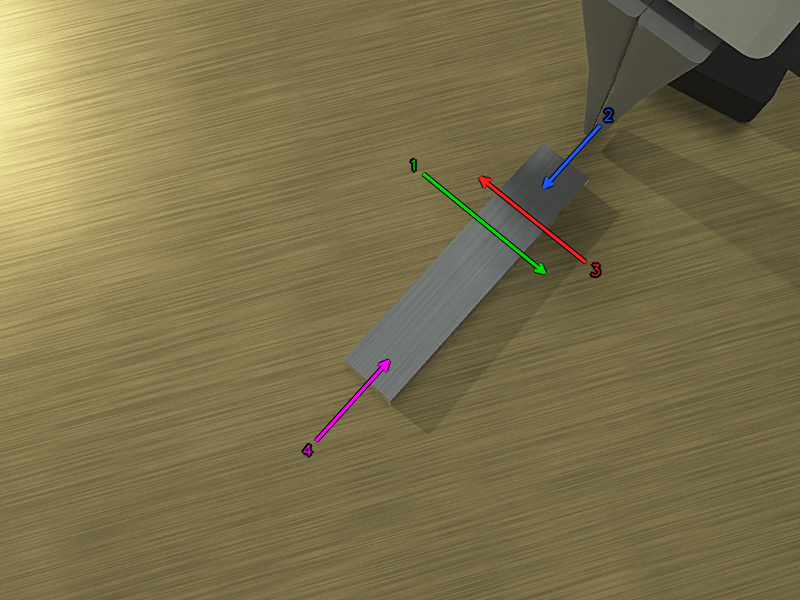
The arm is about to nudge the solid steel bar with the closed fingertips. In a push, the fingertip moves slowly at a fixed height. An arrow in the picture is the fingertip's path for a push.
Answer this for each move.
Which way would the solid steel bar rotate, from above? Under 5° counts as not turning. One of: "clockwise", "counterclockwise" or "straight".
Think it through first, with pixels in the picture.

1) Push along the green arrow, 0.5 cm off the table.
Center of mass: (468, 270)
Path: (424, 174) to (544, 272)
Looking along the push, its line passes 2.2 cm left of the center of mass.
Pushing on the left turns it clockwise.
Answer: clockwise
